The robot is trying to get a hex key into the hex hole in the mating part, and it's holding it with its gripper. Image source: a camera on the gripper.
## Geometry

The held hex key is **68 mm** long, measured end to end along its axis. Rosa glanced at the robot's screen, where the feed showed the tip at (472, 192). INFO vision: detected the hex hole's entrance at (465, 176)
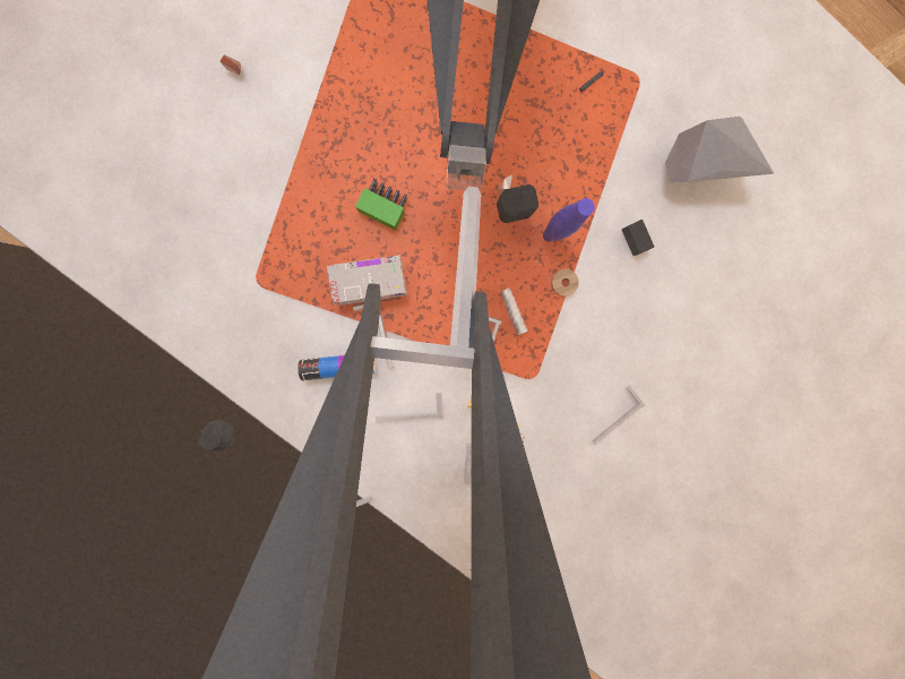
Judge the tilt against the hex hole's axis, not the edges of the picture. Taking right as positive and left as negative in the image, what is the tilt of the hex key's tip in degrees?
3°
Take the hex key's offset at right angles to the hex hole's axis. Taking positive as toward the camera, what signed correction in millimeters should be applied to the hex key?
+0.7 mm
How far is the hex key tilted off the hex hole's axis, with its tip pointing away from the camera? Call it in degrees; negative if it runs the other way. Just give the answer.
+1
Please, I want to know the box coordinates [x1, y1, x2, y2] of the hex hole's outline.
[456, 169, 474, 183]
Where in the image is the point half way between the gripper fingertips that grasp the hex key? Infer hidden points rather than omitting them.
(427, 292)
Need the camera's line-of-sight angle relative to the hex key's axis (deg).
38°
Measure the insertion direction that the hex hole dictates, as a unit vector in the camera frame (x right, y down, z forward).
[0.02, -0.86, 0.51]
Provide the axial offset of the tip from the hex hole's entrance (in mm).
7.7 mm
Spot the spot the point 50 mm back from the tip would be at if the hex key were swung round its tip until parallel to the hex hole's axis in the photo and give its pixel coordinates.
(474, 311)
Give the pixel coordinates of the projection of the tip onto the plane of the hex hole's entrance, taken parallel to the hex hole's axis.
(472, 178)
